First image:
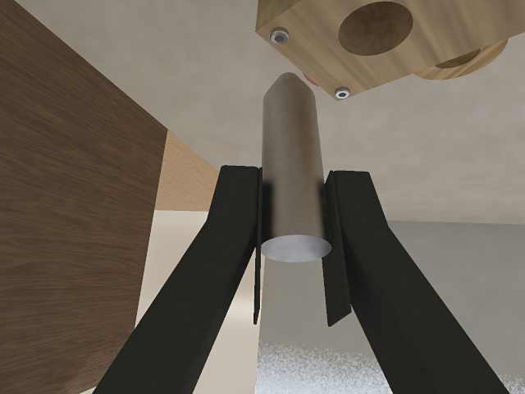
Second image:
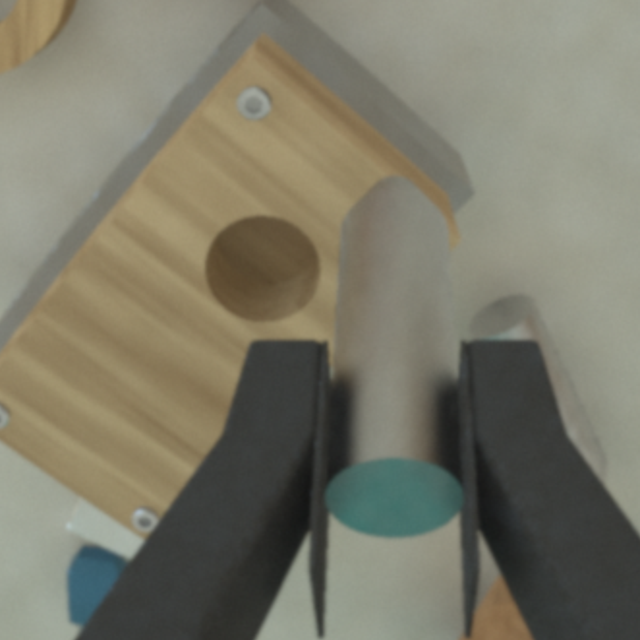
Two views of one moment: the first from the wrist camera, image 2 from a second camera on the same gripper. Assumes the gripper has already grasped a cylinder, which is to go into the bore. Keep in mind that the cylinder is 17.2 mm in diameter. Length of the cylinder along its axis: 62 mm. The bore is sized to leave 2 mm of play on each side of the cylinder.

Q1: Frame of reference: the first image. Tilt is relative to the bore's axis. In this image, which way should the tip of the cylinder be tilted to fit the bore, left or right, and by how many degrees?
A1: Right, 7 degrees

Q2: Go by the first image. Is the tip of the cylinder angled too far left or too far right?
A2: Too far left

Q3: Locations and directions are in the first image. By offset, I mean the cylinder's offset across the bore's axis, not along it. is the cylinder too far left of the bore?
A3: yes

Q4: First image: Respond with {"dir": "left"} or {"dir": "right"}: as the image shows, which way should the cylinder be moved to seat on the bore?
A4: {"dir": "right"}

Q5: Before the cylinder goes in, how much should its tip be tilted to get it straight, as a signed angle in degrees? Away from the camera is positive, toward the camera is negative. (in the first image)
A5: -17°

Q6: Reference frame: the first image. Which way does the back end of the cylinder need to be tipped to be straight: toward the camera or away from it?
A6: The back end needs to be tipped away from the camera.

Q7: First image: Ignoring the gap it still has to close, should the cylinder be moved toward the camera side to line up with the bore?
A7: Yes

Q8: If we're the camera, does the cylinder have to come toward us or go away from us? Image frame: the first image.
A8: toward us
